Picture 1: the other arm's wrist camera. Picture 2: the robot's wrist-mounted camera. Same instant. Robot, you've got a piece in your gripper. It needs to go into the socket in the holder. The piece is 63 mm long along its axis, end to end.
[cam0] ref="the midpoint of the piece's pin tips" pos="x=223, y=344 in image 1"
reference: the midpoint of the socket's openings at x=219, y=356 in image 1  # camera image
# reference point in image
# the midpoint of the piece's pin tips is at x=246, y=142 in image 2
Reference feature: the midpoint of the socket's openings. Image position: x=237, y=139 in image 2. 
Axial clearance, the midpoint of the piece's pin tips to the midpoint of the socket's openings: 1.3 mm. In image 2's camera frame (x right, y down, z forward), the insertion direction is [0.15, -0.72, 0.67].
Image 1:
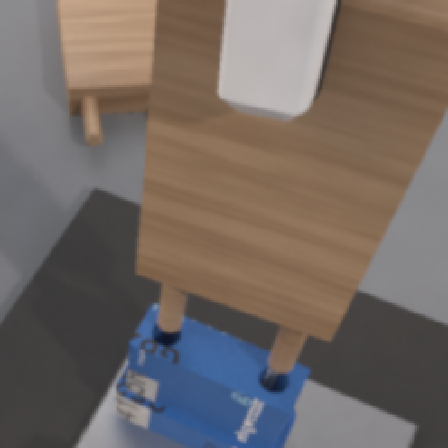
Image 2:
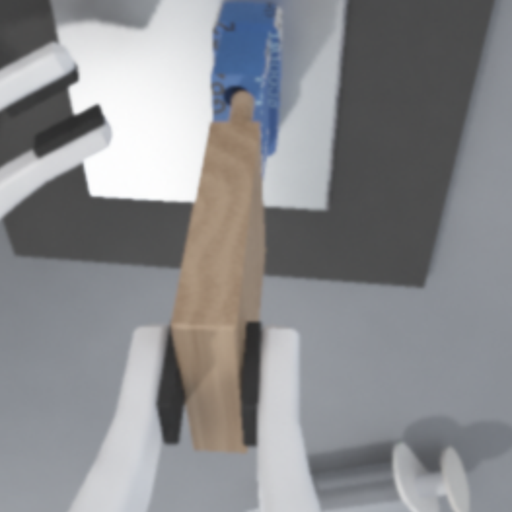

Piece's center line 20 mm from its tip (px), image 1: x=245, y=267
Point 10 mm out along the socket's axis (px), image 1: x=229, y=324
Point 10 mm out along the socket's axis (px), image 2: x=231, y=169
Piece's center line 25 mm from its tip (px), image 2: x=235, y=223
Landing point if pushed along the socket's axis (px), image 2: x=246, y=139
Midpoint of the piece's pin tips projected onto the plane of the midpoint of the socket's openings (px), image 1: x=222, y=348

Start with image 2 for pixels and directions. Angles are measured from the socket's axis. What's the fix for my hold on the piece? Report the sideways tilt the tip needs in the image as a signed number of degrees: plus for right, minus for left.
2°

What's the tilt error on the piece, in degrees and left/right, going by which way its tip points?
2° left

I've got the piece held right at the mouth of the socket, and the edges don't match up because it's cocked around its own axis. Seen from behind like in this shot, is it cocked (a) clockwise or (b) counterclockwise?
b

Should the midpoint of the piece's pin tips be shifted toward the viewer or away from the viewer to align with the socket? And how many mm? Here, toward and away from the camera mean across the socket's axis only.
Away, 0.5 mm

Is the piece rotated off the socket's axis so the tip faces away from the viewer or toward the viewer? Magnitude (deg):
Away, 2°

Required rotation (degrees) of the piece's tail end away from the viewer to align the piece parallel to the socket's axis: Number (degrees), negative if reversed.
2
